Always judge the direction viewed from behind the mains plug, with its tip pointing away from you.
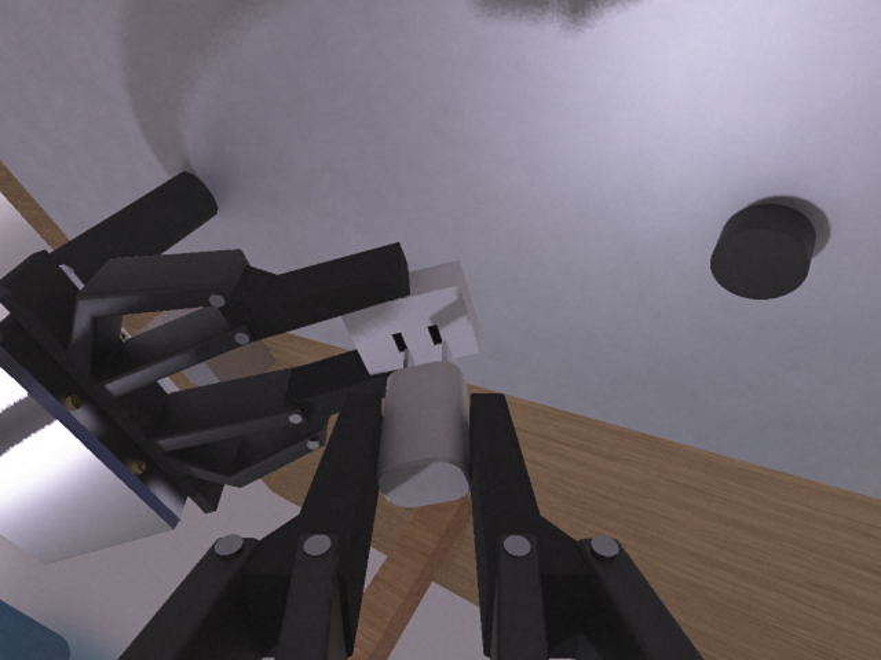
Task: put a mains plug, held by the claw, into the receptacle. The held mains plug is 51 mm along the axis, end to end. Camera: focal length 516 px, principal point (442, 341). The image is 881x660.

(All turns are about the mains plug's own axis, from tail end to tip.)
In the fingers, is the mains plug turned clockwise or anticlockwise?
Anticlockwise
